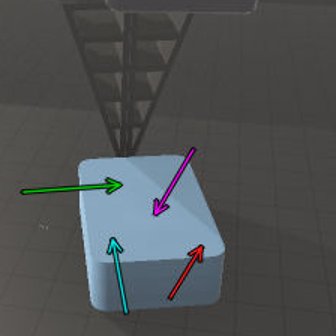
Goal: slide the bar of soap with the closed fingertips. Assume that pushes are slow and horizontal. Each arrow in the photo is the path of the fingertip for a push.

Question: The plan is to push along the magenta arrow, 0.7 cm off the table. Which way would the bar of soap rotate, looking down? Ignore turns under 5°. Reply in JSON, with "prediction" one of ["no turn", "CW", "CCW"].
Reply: {"prediction": "no turn"}
